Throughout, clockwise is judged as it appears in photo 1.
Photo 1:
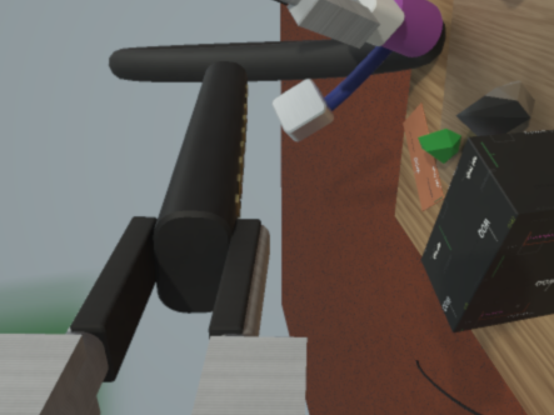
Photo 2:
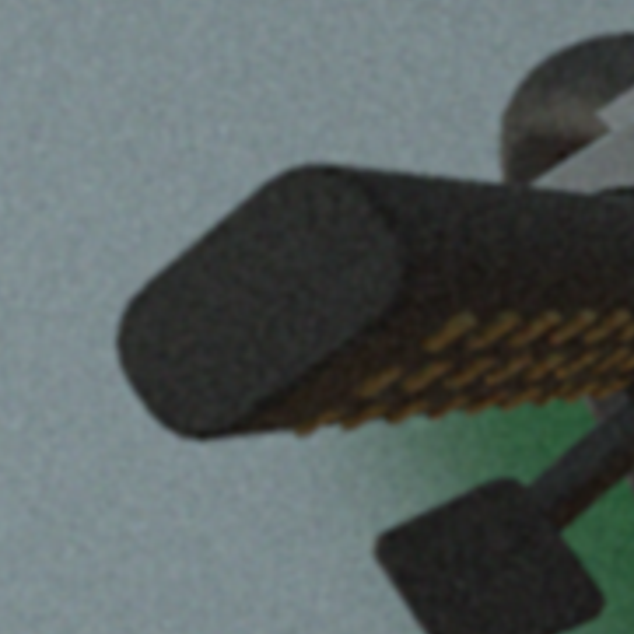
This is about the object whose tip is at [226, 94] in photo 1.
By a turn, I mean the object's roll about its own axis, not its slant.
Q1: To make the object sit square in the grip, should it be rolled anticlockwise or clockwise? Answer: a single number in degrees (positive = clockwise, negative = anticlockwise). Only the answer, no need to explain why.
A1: -3
